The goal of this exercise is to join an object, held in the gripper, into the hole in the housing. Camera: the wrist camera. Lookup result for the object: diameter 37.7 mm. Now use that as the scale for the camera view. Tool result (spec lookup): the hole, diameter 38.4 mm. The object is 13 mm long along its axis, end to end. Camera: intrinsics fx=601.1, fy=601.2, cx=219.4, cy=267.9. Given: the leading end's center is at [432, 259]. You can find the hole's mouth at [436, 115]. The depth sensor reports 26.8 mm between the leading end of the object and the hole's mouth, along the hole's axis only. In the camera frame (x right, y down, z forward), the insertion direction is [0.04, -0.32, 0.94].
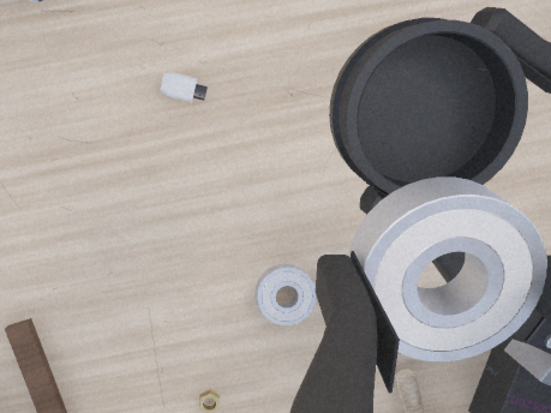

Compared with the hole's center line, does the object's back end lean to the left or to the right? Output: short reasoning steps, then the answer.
Leading end at [432, 259]
10 mm back along its center line: [448, 278]
If it were straight, that would be at [447, 274]
The difference has a component of 1.9 px to the right
At about 4.91 px/mm, that's 1.9 / 4.91 = 0.4 mm
Its back end leans asin(0.4 / 10) = 2° that way, so its leading end points to the left
Final answer: Right
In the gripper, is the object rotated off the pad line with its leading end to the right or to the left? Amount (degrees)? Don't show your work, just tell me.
0 degrees
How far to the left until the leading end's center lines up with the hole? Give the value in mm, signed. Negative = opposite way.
-5.4
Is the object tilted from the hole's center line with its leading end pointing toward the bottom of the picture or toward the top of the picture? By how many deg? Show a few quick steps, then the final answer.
Leading end at [432, 259]
10 mm back along its center line: [448, 278]
If it were straight, that would be at [447, 274]
The difference has a component of 4.2 px toward the bottom of the picture
At about 4.59 px/mm, that's 4.2 / 4.59 = 0.9 mm
Its back end leans asin(0.9 / 10) = 5° that way, so its leading end points toward the top of the picture
Final answer: Up, 5 degrees
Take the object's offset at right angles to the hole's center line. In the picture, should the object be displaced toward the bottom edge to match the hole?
No
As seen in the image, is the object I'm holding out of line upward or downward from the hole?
downward
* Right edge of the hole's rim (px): [515, 116]
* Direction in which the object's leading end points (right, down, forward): [0.00, -0.41, 0.91]
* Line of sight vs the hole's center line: 17 degrees
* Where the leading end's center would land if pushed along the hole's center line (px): [403, 227]
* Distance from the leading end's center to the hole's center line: 29.3 mm
